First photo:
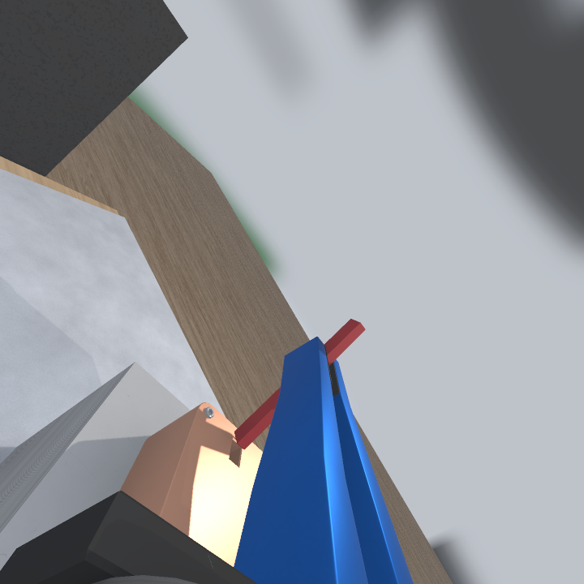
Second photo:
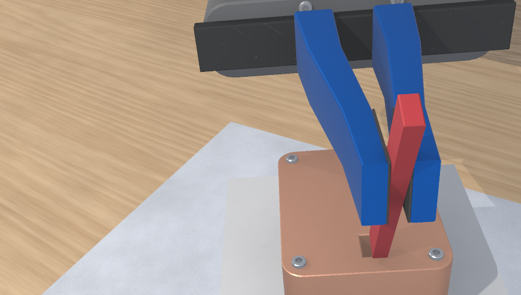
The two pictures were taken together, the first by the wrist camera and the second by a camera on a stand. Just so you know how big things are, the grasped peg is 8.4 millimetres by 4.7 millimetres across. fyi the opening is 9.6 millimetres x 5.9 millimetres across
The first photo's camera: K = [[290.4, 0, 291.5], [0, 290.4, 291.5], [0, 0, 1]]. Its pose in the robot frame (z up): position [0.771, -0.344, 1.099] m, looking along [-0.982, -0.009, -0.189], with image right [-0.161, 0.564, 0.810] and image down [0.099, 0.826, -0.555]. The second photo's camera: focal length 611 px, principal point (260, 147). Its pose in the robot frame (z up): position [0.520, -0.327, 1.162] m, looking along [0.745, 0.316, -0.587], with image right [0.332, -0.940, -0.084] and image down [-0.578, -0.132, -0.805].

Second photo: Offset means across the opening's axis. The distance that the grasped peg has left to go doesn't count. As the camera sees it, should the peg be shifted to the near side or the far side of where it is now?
the far side
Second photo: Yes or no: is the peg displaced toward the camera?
Yes
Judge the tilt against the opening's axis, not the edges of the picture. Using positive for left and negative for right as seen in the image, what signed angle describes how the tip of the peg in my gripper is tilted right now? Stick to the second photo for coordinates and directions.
4.3°
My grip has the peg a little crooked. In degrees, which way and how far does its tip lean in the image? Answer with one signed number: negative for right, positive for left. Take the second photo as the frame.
4.3°
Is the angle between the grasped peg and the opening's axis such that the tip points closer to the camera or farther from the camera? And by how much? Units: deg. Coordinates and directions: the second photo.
farther, 21.5 degrees
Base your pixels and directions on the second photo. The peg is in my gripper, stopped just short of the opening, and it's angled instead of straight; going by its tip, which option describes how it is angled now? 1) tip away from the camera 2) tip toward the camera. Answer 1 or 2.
1
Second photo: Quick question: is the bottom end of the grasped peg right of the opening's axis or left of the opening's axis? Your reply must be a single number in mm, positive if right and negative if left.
+2.4
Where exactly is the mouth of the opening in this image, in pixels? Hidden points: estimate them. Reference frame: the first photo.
(236, 452)
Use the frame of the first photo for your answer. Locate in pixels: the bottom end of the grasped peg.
(238, 440)
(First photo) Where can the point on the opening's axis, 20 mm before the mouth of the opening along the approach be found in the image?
(273, 430)
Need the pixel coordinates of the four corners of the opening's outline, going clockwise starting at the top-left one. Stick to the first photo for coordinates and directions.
(233, 438), (241, 446), (239, 466), (229, 458)
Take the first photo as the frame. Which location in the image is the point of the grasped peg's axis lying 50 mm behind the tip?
(321, 359)
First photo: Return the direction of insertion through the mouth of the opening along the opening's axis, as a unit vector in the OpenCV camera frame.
[-0.81, 0.56, 0.19]
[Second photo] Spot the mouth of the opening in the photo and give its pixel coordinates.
(370, 244)
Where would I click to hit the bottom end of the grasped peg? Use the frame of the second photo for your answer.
(378, 245)
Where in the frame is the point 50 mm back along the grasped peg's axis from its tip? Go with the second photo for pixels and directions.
(397, 166)
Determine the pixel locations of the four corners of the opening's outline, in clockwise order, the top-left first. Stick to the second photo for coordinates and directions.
(359, 234), (377, 233), (382, 255), (363, 256)
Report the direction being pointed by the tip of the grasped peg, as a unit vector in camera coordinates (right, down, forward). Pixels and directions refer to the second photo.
[0.07, 0.53, 0.85]
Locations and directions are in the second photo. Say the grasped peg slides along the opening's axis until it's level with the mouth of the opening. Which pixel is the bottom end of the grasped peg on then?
(377, 251)
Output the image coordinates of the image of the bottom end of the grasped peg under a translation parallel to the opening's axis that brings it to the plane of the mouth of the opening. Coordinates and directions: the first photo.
(234, 443)
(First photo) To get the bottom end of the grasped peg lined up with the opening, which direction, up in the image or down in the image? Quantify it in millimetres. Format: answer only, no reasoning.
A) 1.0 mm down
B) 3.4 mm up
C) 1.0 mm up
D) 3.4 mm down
D
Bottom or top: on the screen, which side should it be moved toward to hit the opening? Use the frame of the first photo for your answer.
bottom
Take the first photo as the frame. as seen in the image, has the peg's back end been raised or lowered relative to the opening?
it's been raised.
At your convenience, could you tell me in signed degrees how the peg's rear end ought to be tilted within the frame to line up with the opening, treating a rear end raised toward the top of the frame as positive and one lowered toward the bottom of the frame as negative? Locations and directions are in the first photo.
-14.2°
